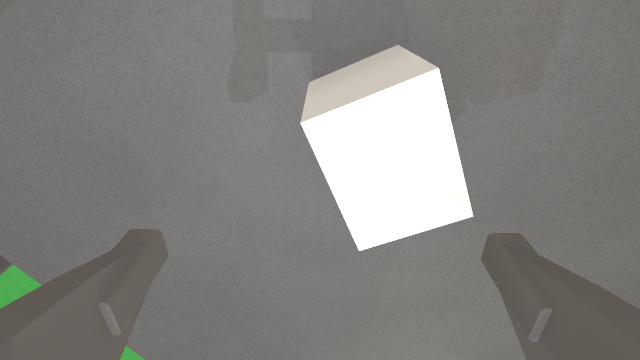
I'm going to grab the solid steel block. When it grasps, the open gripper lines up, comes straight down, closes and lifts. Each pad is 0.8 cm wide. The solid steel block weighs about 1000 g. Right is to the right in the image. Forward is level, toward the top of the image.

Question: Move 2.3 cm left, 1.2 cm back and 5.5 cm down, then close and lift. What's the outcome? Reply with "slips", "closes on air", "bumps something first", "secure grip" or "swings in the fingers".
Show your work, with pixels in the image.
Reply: Open fingertips: (173, 186) and (376, 188)
Their height above the table: 2.0 cm
Way in: a finger hits the solid steel block at (418, 231).
Answer: bumps something first
